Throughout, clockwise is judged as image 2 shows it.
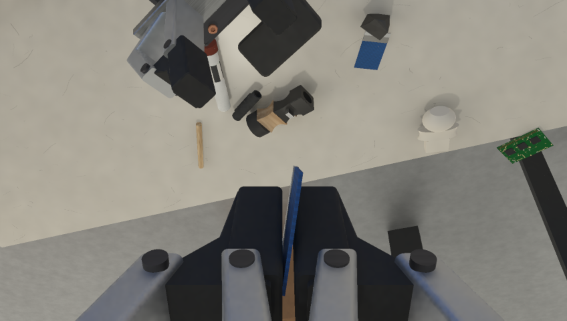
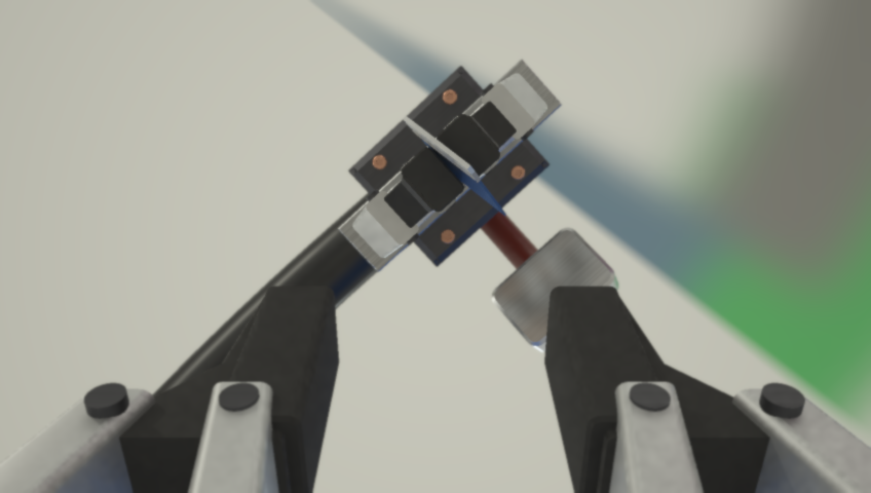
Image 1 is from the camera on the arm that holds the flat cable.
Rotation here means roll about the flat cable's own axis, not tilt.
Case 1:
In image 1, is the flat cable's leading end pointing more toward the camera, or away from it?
Away
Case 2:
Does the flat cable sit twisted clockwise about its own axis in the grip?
No
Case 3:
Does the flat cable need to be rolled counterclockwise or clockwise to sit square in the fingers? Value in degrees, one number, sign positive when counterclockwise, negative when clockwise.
-8
